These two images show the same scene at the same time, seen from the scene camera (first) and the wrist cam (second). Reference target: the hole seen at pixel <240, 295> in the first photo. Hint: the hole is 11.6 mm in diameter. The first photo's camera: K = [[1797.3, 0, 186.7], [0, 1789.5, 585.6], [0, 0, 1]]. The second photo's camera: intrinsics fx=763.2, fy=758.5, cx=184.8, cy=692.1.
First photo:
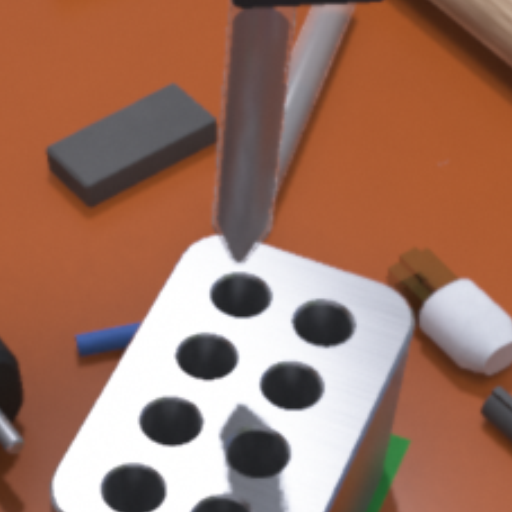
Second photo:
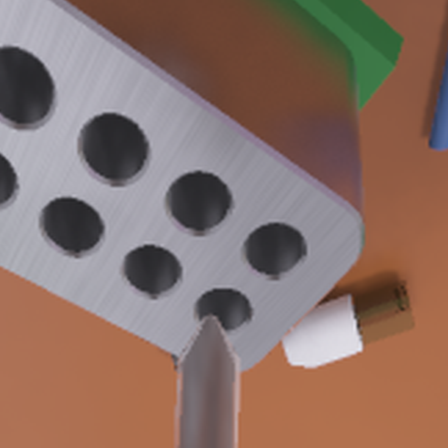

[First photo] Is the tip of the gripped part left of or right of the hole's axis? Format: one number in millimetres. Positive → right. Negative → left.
-1.1
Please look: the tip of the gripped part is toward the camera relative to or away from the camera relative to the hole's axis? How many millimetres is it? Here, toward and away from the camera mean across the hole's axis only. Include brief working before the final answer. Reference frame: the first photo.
The first photo: tip at (238, 261), hole at (240, 295)
The second photo: tip at (210, 321), hole at (274, 252)
Let g be the gap along the axis, d the offset away from the first photo's camera, and s the offset to the right in the first photo
s ≈ -1.1 mm
In the first photo it looks 6.2 mm out along the axis: 0.68 g + 0.73 d = 6.2
In the second photo it looks -11.6 mm across the axis (right is positive): 0.94 d - 0.34 s = -11.6
Solving: g = 22.8 mm, d = -12.7 mm
Answer: toward, 12.7 mm
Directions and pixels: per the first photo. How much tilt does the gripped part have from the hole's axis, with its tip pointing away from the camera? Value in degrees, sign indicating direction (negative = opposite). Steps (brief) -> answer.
If it were straight, the gripped part would be seen about 44° from end-on
It's seen about 44° from end-on
Its tail end leans 44 - 44 = 0°
Answer: 0
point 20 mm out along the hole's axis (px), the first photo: (247, 224)
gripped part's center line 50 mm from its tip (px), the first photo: (259, 46)
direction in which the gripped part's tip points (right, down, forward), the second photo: [0.04, -0.94, 0.34]
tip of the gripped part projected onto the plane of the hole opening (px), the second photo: (214, 231)
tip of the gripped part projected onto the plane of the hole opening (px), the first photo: (230, 342)
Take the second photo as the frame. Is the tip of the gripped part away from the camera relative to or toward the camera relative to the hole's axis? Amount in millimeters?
toward, 4.8 mm
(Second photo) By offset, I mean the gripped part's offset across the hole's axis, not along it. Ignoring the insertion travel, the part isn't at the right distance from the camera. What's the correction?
Move it farther from the camera.
